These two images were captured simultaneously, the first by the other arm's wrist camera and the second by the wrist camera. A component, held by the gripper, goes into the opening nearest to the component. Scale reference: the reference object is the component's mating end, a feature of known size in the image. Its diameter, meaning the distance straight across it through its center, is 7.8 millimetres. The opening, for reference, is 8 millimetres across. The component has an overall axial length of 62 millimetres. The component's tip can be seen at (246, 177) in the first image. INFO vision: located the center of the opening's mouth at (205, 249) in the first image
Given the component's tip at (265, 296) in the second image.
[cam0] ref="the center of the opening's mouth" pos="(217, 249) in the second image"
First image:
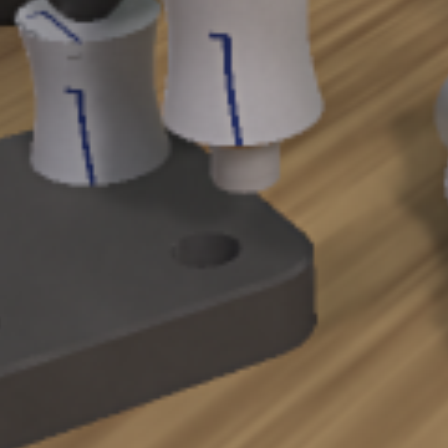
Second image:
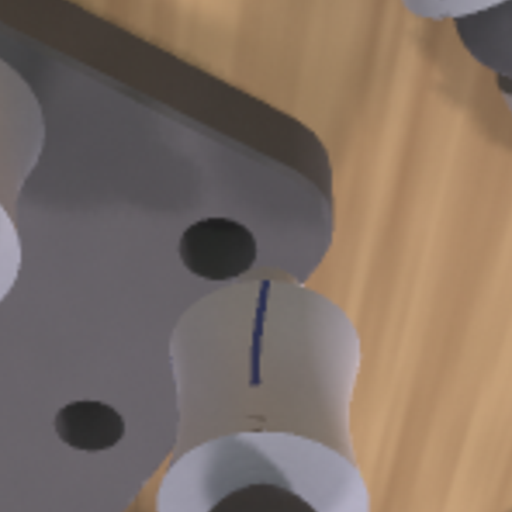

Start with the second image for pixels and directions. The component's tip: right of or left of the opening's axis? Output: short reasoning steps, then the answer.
Tip at (265, 296), opening at (217, 249)
Gap along the axis ≈ 9.7 mm
Pushed straight in, it lands at (266, 236)
Its miss has a component of 48.1 px right
Scale that way ≈ 9.78 px/mm
Offset = 48.1 / 9.78 = 4.9 mm
=> Right
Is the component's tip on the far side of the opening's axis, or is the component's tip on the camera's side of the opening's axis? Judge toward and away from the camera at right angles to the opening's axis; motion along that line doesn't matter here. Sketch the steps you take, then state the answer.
The second image: tip at (265, 296), opening at (217, 249)
The first image: tip at (246, 177), opening at (205, 249)
Let g be the gap along the axis, d the offset away from the second image's camera, and s the offset to the right in the second image
s ≈ 4.9 mm
In the second image it looks 4.3 mm out along the axis: 0.61 g + 0.79 d - 0.02 s = 4.3
In the first image it looks 7.7 mm out along the axis: 0.87 g - 0.41 d - 0.29 s = 7.7
Solving: g = 9.6 mm, d = -1.9 mm
=> Camera's side
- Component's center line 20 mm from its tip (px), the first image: (237, 14)
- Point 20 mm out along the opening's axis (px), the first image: (195, 92)
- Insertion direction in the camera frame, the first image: [0.03, 0.92, 0.38]
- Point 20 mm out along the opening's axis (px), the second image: (211, 380)
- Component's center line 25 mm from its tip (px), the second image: (263, 482)
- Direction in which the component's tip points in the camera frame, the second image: [0.01, -0.70, 0.72]
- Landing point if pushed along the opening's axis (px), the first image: (250, 252)
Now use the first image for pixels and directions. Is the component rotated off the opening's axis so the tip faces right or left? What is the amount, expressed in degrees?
0°
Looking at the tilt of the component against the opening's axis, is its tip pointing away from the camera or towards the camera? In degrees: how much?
0°
